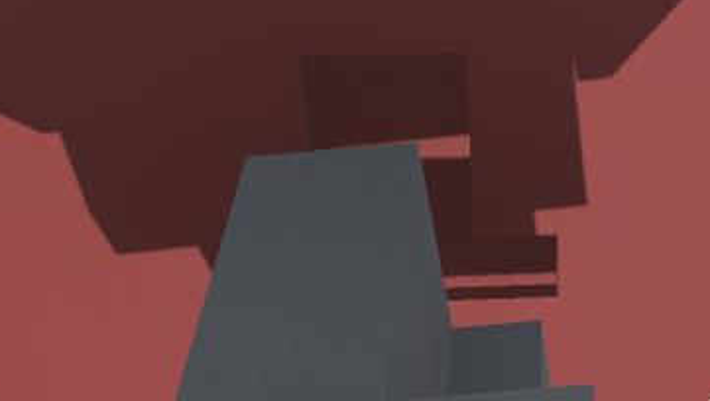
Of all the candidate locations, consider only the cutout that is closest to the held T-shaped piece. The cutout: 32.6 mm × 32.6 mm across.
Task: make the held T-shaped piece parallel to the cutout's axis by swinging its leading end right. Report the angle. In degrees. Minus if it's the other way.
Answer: -1
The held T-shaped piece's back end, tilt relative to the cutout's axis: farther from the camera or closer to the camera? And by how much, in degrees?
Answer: 0 degrees
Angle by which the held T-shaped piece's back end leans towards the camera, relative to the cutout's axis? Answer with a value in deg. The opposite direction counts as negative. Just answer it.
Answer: 0
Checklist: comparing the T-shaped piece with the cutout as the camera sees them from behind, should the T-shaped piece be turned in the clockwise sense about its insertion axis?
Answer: Yes
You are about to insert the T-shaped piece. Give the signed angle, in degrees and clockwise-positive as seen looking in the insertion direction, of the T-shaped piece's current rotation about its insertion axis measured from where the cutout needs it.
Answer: -5°
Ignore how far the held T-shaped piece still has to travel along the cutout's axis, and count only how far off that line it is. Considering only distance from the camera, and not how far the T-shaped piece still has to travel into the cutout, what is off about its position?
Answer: It is too far from the camera
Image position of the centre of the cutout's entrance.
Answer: (393, 186)
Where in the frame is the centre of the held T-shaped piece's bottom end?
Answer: (362, 280)
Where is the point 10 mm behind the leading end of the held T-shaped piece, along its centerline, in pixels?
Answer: (349, 364)
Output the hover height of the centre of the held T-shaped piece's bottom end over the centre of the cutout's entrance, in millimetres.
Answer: 10.2 mm
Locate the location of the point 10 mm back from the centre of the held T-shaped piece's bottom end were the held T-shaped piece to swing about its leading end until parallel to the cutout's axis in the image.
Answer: (350, 364)
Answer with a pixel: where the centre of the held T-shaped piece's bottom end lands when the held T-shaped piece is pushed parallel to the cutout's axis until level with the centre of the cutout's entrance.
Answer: (373, 205)
